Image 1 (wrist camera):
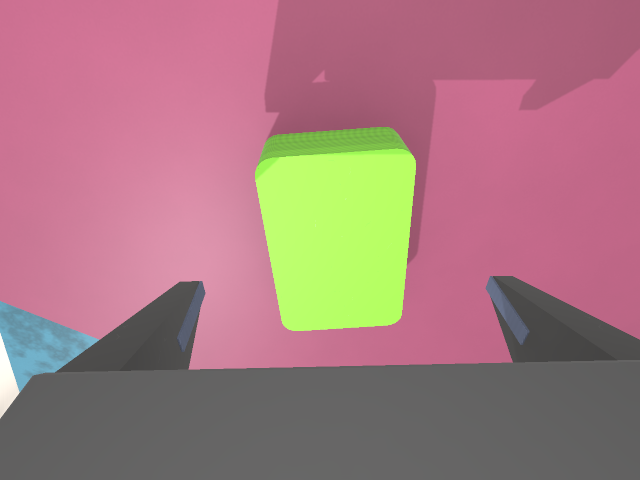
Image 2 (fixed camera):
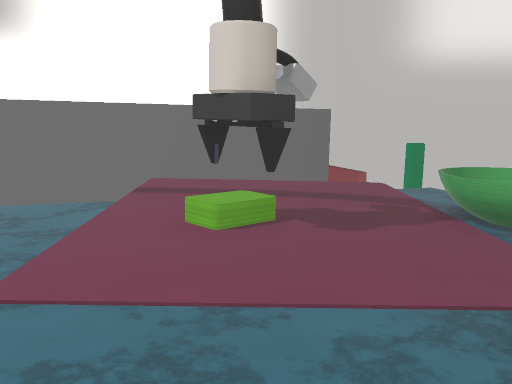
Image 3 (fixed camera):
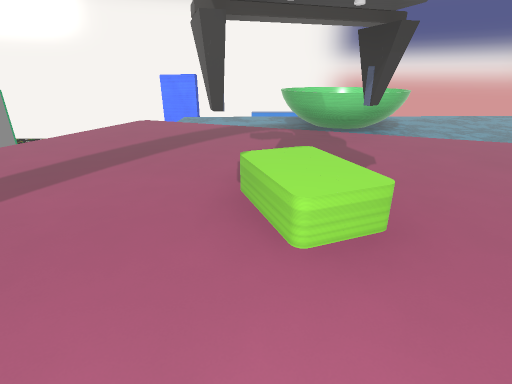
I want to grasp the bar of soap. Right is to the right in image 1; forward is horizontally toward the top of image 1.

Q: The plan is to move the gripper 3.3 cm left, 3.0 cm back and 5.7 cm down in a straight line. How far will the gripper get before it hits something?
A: About 3.8 cm
